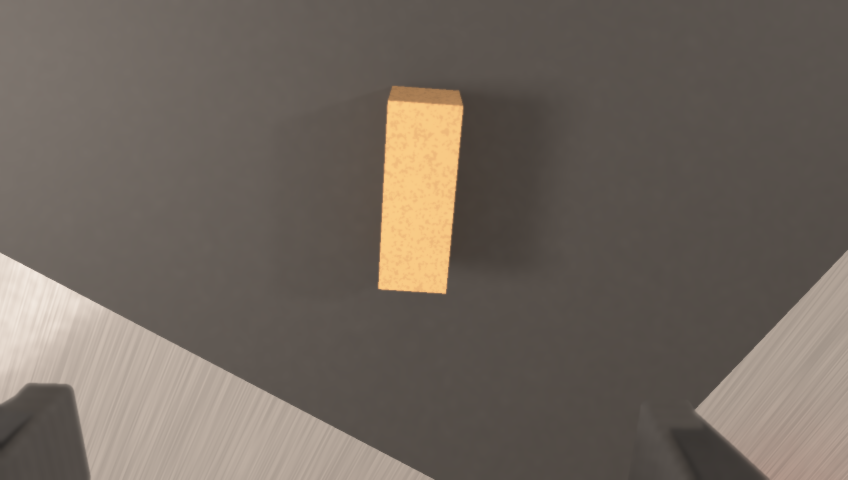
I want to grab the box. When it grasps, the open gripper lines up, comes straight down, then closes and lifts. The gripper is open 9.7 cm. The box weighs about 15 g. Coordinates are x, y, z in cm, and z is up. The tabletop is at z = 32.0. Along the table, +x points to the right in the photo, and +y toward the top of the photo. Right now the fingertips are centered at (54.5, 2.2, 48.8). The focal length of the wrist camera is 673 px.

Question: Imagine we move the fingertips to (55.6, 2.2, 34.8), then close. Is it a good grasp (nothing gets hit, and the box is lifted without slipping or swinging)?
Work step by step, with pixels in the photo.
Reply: Open fingertips: (293, 194) and (556, 201)
Their height above the table: 2.8 cm
Way in: clear.
The fingers overlap it by 0.4 cm from their tips.
Width at the pads: 2.5 cm
Once gripped, the pads press on it head-on.
Weight: about 15 g
Center of mass: (419, 189), 0.0 cm horizontally from the middle of where it's gripped
The pads can hold that.
Answer: Yes
